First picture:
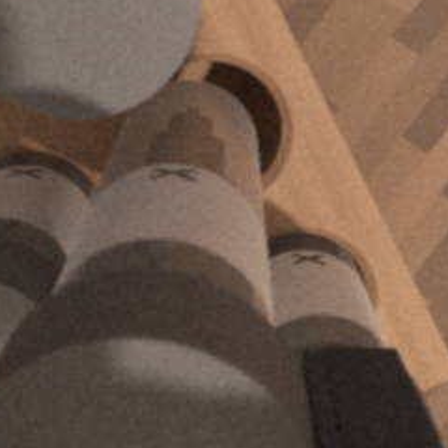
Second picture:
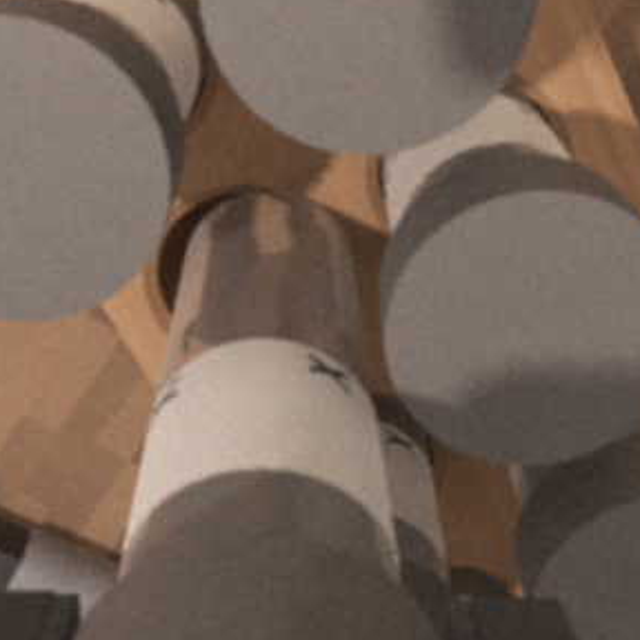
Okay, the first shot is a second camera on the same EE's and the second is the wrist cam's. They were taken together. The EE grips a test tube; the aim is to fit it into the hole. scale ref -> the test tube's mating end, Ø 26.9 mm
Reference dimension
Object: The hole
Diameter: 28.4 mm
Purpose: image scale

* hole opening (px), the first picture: (211,133)
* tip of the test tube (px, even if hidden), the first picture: (188,145)
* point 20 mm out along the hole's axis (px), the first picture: (212,165)
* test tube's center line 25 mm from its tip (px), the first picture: (182,186)
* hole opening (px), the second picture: (242,280)
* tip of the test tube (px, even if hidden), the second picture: (269,268)
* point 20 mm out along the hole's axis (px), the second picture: (233,331)
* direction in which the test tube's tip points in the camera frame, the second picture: [-0.02, -0.41, 0.91]
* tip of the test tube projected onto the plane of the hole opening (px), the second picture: (269,267)
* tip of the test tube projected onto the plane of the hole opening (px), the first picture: (188,144)
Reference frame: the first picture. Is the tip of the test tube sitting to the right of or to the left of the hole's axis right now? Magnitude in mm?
left, 4.4 mm
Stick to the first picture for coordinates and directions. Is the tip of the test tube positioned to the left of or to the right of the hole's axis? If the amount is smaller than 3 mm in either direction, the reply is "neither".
left
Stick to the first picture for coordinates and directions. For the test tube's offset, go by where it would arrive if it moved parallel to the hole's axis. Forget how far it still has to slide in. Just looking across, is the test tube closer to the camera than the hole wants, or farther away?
farther away
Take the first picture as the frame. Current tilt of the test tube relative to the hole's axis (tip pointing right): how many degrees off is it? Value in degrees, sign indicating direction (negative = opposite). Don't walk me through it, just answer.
+2
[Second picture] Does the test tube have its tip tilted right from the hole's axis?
no
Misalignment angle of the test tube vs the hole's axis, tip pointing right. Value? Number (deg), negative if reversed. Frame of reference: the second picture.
-2
